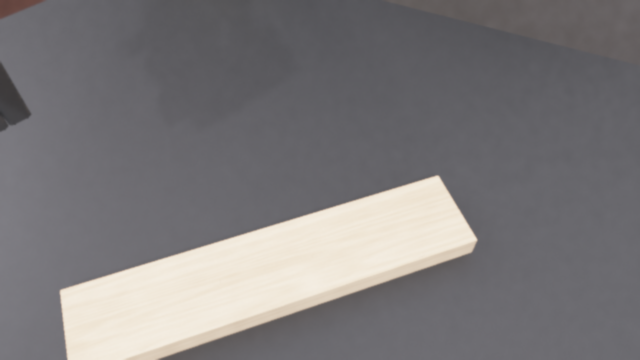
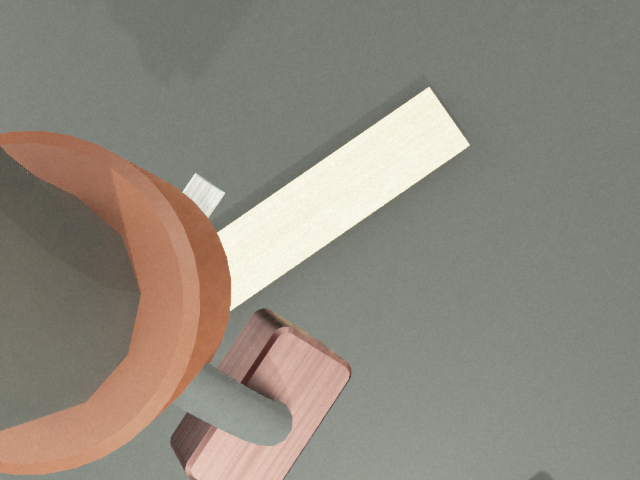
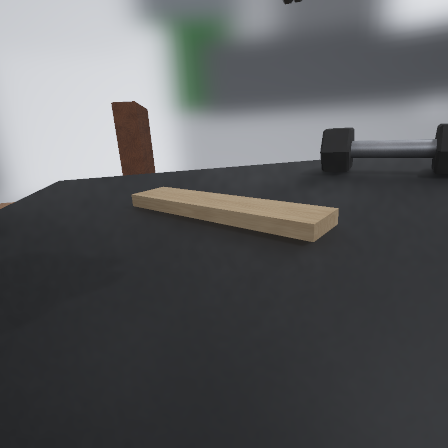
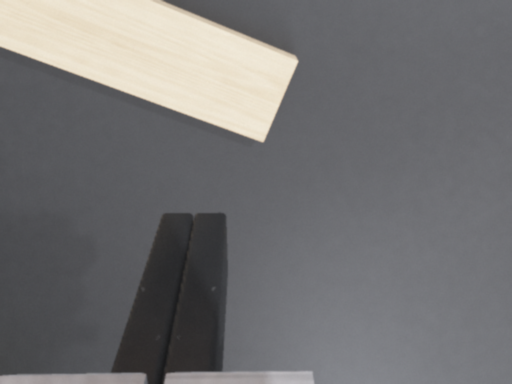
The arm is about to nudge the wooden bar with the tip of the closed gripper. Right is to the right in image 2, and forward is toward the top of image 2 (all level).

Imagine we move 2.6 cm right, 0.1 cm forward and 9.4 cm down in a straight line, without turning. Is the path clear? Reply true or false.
true
